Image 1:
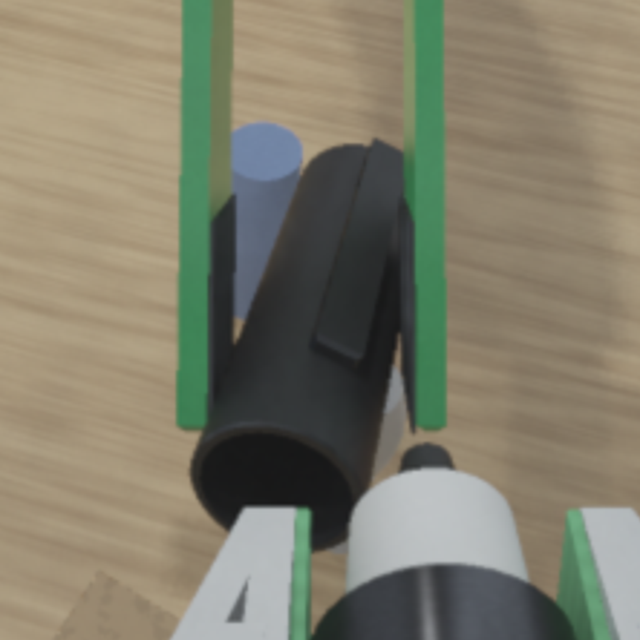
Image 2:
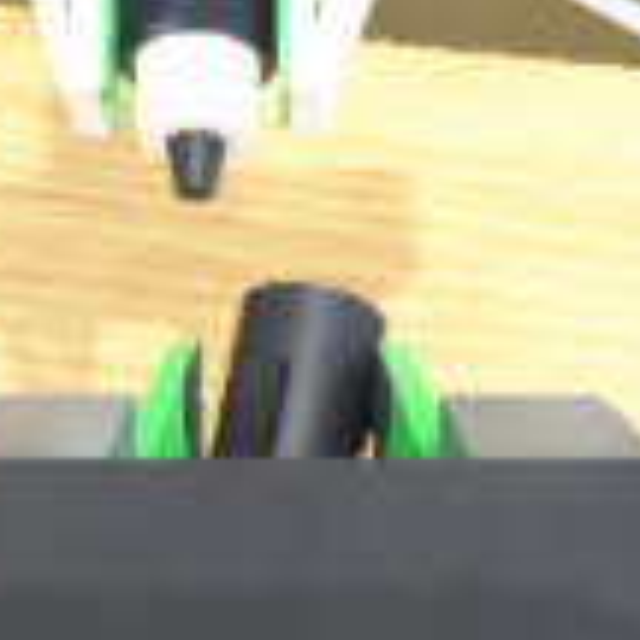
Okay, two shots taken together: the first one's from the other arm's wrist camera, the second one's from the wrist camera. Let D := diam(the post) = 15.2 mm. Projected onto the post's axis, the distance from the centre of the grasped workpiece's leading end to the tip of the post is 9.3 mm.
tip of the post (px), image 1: (426, 461)
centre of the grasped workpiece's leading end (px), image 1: (275, 492)
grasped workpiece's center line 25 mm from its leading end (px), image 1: (325, 321)
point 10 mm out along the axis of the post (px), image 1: (419, 376)
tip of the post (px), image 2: (195, 195)
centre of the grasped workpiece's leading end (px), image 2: (315, 310)
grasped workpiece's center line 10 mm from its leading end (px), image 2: (301, 383)
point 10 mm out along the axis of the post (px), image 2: (193, 273)
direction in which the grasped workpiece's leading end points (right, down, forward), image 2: [0.18, -0.95, 0.26]
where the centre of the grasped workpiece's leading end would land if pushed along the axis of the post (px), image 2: (315, 243)
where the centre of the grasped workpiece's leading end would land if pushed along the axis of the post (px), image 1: (269, 575)
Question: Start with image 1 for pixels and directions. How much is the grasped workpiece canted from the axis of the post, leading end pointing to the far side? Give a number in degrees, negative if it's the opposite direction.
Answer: 1
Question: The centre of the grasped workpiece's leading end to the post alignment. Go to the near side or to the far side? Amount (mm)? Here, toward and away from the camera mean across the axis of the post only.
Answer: 15.0 mm to the near side
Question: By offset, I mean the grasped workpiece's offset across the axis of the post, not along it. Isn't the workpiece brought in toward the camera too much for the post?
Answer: No
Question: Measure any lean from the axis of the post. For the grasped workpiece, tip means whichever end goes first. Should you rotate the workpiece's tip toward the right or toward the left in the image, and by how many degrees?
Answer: Toward the right, 11°
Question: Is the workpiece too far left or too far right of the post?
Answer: left
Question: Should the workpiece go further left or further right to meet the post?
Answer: right
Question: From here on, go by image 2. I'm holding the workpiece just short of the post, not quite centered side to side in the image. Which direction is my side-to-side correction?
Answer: Leftward.
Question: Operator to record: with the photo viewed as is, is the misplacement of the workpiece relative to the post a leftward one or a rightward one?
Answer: Rightward
